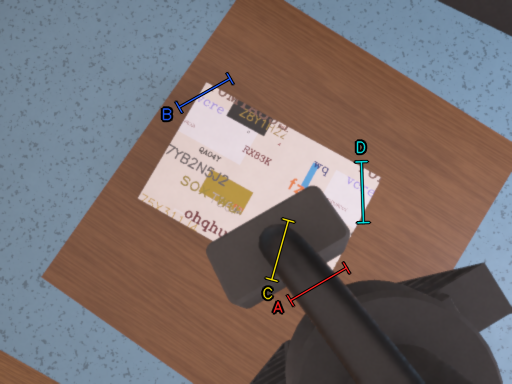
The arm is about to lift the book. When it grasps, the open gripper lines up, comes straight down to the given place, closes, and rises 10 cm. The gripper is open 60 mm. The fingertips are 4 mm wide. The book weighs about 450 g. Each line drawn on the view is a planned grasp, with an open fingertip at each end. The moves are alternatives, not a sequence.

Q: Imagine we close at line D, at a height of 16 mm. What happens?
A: It slips out as the fingers close.

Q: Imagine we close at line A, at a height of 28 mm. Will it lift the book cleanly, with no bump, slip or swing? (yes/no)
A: no
